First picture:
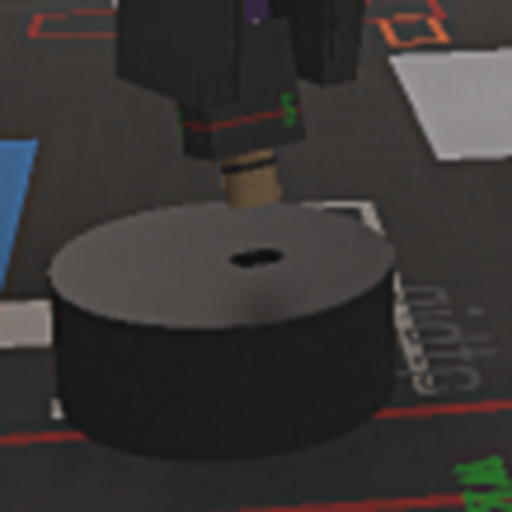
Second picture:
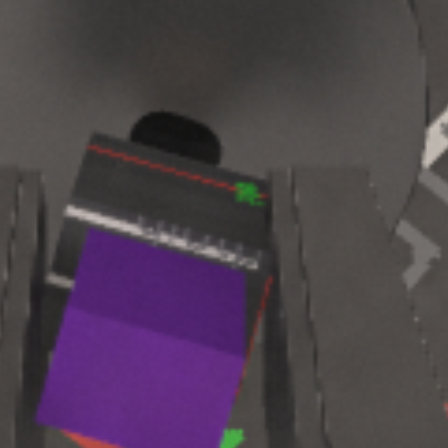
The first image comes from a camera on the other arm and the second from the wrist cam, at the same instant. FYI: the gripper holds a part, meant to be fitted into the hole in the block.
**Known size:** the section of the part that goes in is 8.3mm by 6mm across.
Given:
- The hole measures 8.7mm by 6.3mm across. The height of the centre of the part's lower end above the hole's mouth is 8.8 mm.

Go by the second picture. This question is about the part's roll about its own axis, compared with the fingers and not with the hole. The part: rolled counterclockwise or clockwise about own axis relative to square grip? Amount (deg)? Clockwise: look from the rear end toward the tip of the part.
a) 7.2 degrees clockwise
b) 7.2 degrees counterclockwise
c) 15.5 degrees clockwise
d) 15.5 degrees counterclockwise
c
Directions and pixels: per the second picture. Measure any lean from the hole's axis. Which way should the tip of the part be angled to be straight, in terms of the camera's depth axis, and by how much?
Toward the camera, 11.7°
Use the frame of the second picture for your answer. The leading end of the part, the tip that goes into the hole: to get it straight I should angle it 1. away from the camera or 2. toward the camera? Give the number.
2
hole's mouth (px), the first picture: (256, 258)
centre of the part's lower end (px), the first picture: (254, 203)
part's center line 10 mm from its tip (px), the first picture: (243, 138)
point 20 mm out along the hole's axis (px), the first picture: (251, 132)
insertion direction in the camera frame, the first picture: [0.02, 0.97, 0.26]
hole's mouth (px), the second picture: (174, 147)
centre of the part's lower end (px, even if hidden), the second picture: (168, 193)
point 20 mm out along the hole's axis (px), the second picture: (159, 260)
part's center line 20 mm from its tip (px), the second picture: (157, 267)
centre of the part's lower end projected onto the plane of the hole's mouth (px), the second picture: (174, 147)
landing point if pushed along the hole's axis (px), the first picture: (256, 258)
